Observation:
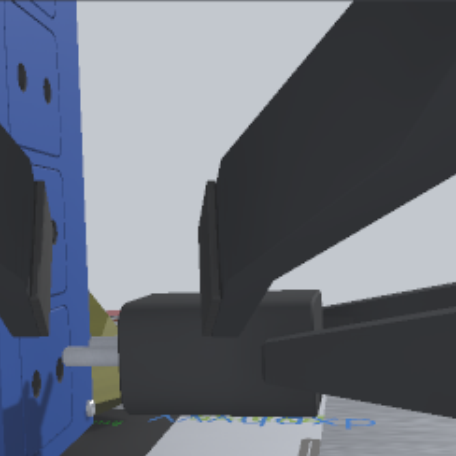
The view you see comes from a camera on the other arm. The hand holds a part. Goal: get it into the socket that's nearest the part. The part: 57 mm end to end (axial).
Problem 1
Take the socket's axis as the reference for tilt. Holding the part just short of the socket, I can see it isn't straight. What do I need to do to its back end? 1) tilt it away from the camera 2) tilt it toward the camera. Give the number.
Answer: 1
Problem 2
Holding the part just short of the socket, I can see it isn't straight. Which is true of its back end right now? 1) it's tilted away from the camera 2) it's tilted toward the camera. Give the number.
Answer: 2
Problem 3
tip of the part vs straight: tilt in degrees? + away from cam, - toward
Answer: +4°
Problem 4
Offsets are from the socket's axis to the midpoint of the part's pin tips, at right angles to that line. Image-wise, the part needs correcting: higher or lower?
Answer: Lower
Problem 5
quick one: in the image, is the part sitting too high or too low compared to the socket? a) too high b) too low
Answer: a
